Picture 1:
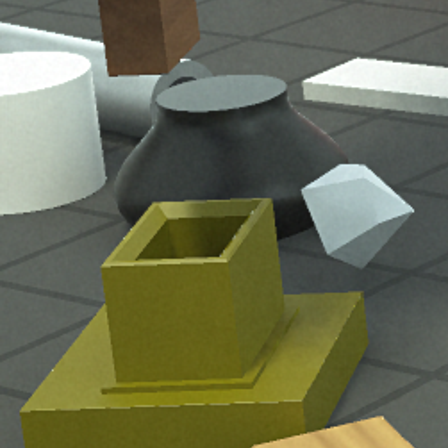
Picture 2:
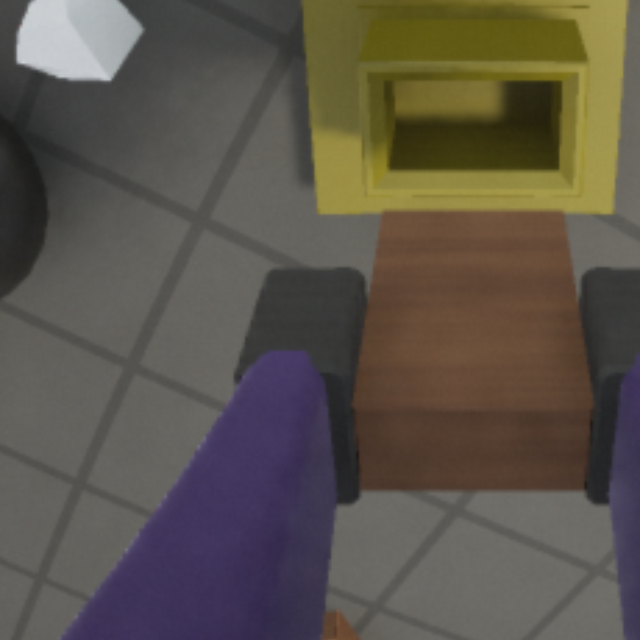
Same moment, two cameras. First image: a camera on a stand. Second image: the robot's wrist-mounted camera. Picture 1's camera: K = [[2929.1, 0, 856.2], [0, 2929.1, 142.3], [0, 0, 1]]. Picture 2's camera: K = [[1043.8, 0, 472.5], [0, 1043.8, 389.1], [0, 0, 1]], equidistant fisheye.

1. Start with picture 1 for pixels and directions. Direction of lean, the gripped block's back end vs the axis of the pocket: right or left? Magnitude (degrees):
0°

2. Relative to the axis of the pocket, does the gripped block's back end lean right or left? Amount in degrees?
0°

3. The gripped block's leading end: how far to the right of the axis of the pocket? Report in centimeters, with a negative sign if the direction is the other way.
-0.18

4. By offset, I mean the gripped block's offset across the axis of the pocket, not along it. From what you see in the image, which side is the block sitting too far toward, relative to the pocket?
The left

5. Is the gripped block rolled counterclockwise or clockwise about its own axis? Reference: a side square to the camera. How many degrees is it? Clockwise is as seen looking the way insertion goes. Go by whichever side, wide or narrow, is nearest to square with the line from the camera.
Clockwise, 17°

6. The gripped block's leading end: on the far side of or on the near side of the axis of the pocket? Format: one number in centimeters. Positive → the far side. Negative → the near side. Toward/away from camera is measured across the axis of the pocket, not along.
+0.06

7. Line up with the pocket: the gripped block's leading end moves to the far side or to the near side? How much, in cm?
Near side, 0.06 cm
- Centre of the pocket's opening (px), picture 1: [188, 229]
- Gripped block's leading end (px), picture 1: [155, 58]
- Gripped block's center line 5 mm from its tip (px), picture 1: [151, 28]
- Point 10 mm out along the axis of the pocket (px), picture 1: [181, 171]
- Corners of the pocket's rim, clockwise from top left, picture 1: [166, 207], [247, 204], [212, 253], [126, 256]
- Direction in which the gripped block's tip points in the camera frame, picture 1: [0.05, 0.95, 0.30]
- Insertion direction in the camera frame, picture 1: [0.05, 0.95, 0.30]
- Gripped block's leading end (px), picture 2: [472, 246]
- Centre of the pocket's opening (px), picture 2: [473, 131]
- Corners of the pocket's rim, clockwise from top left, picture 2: [382, 86], [563, 86], [559, 177], [386, 177]
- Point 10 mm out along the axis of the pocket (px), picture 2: [473, 161]
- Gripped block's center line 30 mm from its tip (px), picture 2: [473, 408]
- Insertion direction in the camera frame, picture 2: [0.00, -0.60, 0.80]
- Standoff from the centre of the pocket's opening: 2.93 cm
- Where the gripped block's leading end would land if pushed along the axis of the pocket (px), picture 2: [472, 144]
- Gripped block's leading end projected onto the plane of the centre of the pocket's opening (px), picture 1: [177, 230]
